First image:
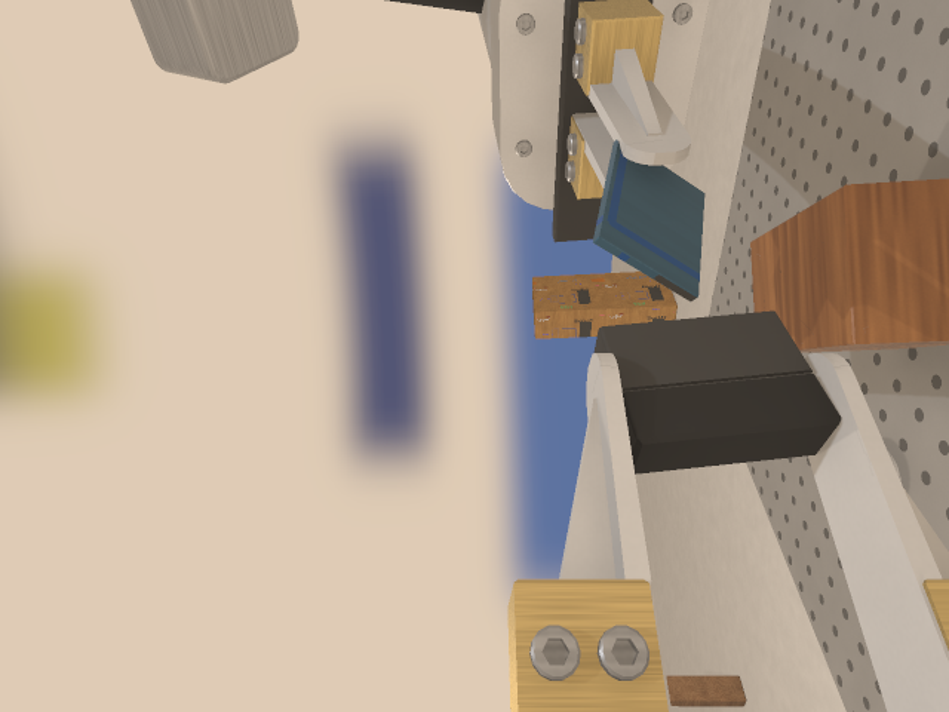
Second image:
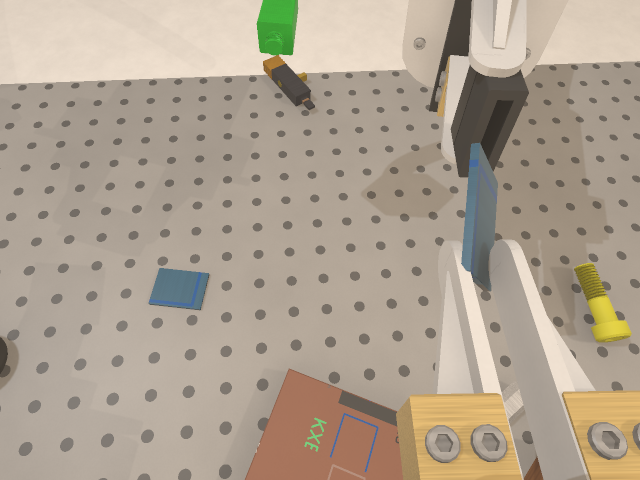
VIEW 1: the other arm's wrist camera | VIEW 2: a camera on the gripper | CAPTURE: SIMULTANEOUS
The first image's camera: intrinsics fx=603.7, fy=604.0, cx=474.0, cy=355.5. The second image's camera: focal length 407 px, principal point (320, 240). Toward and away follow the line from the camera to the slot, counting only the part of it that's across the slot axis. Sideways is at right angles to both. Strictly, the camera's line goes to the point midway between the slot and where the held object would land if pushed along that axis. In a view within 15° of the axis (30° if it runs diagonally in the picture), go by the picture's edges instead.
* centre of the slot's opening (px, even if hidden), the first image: (681, 338)
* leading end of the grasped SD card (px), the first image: (646, 271)
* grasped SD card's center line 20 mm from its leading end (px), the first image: (655, 203)
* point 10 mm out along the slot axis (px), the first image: (664, 300)
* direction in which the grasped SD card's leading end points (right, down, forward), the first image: [-0.25, 0.79, -0.56]
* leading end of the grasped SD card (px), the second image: (485, 164)
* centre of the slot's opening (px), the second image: (489, 138)
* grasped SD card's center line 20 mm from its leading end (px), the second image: (480, 236)
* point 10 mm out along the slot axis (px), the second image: (495, 163)
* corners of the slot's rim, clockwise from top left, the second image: (497, 100), (513, 100), (483, 171), (469, 170)
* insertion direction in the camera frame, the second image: [0.08, -0.81, 0.58]
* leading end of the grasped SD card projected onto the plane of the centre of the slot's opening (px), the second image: (477, 129)
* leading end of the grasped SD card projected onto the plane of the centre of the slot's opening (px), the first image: (670, 323)
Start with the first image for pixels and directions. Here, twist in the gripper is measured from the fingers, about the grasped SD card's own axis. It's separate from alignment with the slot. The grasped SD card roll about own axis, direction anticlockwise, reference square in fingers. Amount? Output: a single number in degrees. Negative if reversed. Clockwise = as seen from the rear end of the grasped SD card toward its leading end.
32
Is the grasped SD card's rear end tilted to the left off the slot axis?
no
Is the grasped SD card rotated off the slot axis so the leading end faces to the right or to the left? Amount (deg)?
21 degrees left
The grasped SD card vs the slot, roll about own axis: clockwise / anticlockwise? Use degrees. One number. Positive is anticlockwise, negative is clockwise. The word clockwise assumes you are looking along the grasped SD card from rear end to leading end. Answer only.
29
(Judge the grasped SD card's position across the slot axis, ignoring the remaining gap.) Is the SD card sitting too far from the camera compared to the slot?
No
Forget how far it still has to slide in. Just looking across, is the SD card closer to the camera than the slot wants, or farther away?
closer
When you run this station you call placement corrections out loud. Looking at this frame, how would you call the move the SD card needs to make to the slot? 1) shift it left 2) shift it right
2
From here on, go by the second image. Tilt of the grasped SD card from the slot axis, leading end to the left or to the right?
right
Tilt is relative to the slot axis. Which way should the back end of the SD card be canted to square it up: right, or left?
It should be canted right.
